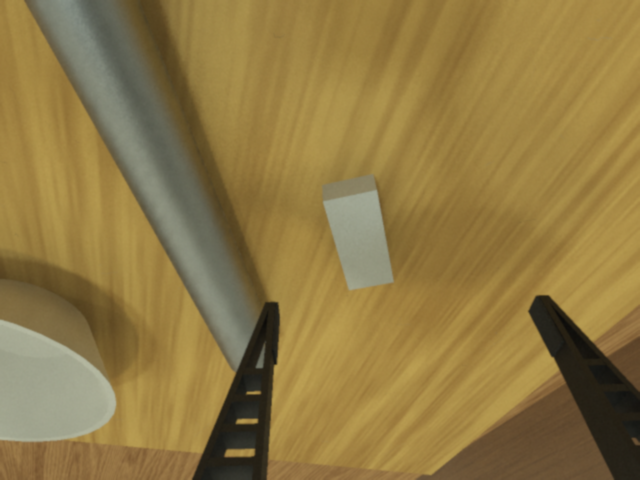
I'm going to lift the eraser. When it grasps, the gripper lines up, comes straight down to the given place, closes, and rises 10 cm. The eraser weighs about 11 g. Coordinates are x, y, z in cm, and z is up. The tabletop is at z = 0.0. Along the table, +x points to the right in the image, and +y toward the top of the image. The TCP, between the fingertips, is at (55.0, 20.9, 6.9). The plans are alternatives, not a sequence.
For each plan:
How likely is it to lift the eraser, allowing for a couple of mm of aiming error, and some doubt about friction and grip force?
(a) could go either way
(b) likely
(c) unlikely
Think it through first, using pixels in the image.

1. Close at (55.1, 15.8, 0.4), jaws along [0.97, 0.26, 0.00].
Open fingertips: (299, 285) and (444, 256)
Their height above the table: 0.4 cm
Way in: clear.
The fingers overlap it by 0.7 cm from their tips.
Width at the pads: 2.1 cm
Once gripped, the pads press on it head-on.
Weight: about 11 g
Center of mass: (360, 236), 2.5 cm horizontally from the middle of where it's gripped
The pads can hold that.
Answer: b

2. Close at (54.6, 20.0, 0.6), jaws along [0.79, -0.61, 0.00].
Open fingertips: (295, 156) and (425, 240)
Their height above the table: 0.6 cm
Way in: clear.
The fingers overlap it by 0.6 cm from their tips.
They meet a corner or a slope.
That's too steep for friction to hold.
Answer: c

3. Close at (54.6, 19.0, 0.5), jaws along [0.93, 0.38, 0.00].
Open fingertips: (287, 245) and (445, 193)
Their height above the table: 0.5 cm
Way in: clear.
The fingers overlap it by 0.6 cm from their tips.
Width at the pads: 2.2 cm
Once gripped, the pads press on it about 10° from head-on.
Weight: about 11 g
Center of mass: (360, 236), 0.8 cm horizontally from the middle of where it's gripped
The pads can hold that.
Answer: b

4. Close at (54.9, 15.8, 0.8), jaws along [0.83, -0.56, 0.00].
Open fingertips: (301, 245) and (419, 302)
Their height above the table: 0.8 cm
Way in: clear.
The fingers overlap it by 0.4 cm from their tips.
They meet a corner or a slope.
That's too steep for friction to hold.
Answer: c

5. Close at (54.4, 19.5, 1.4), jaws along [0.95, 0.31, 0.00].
Open fingertips: (280, 247) and (451, 202)
Their height above the table: 1.4 cm
Way in: clear.
Between the pads: nothing. They close 0.3 cm short of it.
Answer: c

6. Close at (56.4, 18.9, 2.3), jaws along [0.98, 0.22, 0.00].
Open fingertips: (325, 264) and (504, 232)
Their height above the table: 2.3 cm
Way in: clear.
Between the pads: nothing. They close 1.1 cm short of it.
Answer: c

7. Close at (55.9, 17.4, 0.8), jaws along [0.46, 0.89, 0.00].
Open fingertips: (351, 299) and (440, 193)
Their height above the table: 0.8 cm
Way in: clear.
The fingers overlap it by 0.4 cm from their tips.
They meet a corner or a slope.
That's too steep for friction to hold.
Answer: c

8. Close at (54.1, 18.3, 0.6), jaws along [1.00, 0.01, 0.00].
Open fingertips: (271, 236) and (432, 232)
Their height above the table: 0.6 cm
Way in: clear.
The fingers overlap it by 0.6 cm from their tips.
Width at the pads: 2.3 cm
Once gripped, the pads press on it about 10° from head-on.
Weight: about 11 g
Center of mass: (360, 236), 0.1 cm horizontally from the middle of where it's gripped
The pads can hold that.
Answer: b
